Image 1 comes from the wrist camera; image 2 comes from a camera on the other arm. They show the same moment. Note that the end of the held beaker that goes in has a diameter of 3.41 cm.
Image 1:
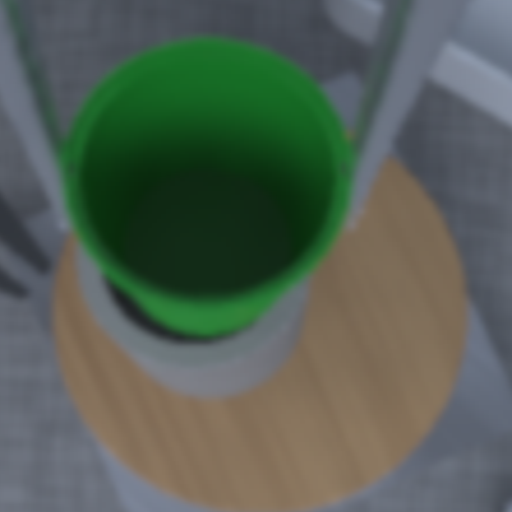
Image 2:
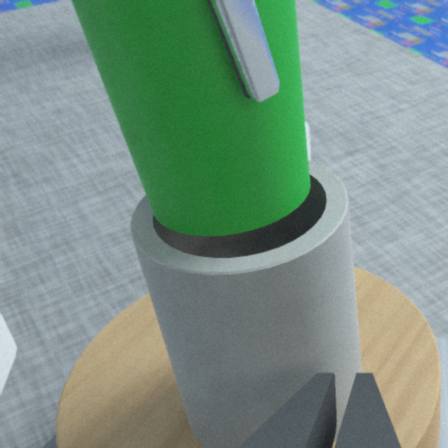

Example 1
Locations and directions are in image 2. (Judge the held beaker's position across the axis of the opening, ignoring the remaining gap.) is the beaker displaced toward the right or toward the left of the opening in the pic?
toward the left

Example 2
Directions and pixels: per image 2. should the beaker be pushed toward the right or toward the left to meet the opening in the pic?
toward the right

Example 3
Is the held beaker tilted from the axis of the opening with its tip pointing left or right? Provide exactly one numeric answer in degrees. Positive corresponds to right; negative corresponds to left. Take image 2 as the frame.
1

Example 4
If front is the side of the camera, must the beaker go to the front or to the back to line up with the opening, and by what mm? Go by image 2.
To the front, 3 mm.

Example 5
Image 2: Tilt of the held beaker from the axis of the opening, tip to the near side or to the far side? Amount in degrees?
near side, 3 degrees
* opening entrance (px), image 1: [193, 252]
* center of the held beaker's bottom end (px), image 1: [207, 248]
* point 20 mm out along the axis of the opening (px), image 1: [185, 228]
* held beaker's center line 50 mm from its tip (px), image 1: [207, 177]
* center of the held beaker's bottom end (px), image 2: [232, 192]
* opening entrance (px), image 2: [241, 205]
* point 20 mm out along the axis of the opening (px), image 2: [225, 123]
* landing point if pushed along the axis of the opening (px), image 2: [234, 200]
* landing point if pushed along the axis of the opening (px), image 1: [208, 251]

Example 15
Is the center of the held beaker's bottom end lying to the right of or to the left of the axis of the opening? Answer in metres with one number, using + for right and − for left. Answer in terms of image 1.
0.003

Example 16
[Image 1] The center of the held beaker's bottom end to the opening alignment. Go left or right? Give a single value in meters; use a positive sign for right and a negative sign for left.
-0.003
